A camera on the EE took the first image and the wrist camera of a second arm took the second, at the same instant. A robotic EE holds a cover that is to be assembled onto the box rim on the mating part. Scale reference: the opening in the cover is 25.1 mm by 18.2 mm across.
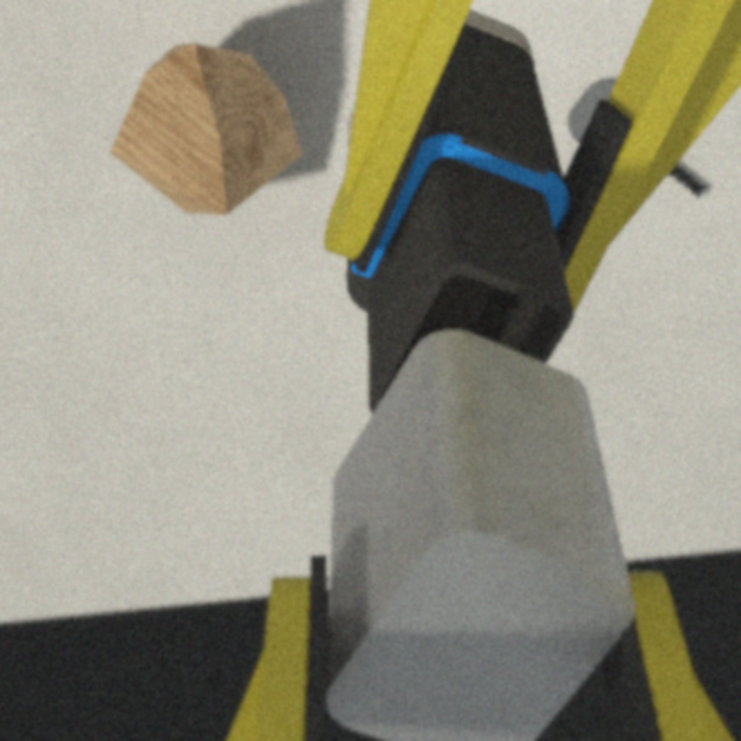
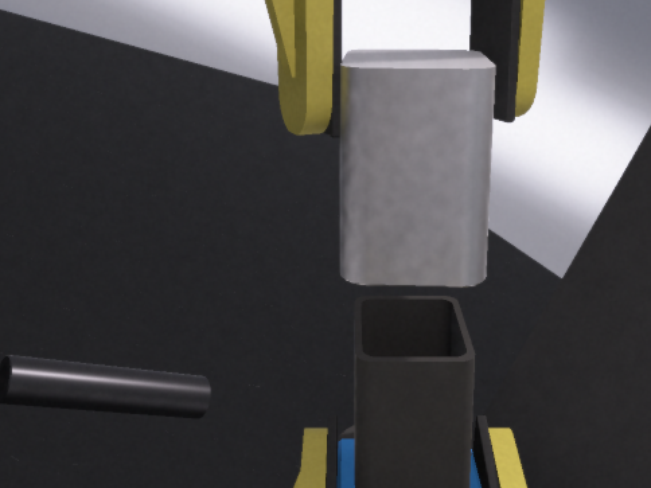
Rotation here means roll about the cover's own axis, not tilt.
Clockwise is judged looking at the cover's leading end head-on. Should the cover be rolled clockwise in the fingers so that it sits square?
Yes
